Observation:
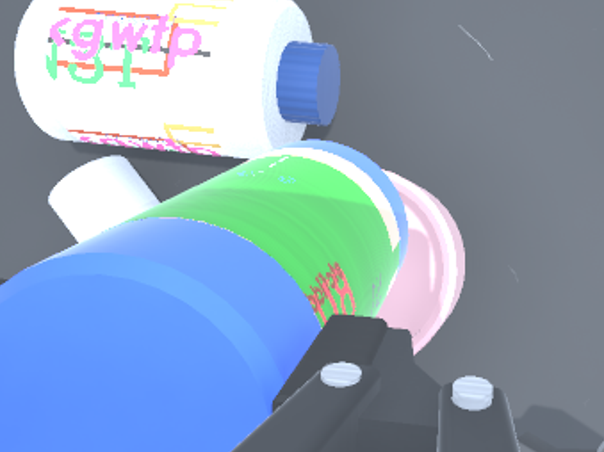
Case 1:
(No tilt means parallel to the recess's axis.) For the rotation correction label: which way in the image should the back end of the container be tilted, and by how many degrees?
Right, 2°

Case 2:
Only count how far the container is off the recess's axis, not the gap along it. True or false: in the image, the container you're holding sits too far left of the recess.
True

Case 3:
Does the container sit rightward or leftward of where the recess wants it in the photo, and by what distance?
Leftward, 3.1 mm

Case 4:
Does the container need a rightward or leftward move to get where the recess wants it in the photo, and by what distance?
Rightward, 3.1 mm

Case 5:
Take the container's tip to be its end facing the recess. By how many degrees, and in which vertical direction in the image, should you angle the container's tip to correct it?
18° down

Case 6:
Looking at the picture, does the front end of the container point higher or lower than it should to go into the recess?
higher

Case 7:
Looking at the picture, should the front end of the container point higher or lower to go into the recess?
lower

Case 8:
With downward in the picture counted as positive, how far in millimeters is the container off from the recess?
-11.4 mm

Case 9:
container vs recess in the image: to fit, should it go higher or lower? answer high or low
low
